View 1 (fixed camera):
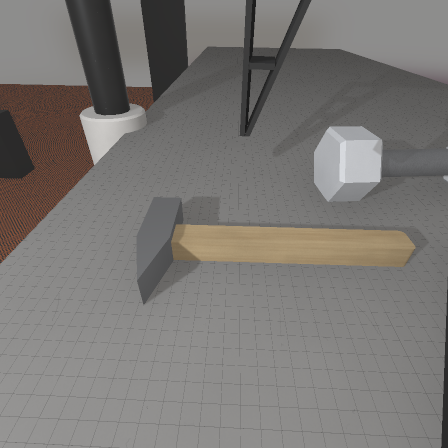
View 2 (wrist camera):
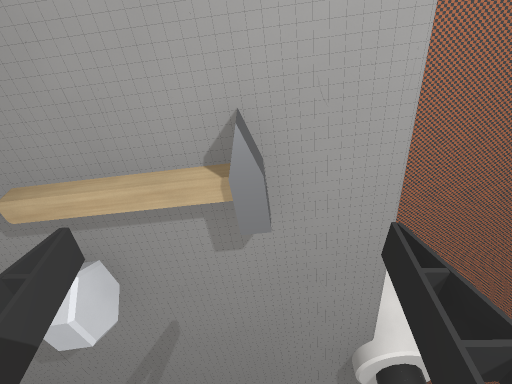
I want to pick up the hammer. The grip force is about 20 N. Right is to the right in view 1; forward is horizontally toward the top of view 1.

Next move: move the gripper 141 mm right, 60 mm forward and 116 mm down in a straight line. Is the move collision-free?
No
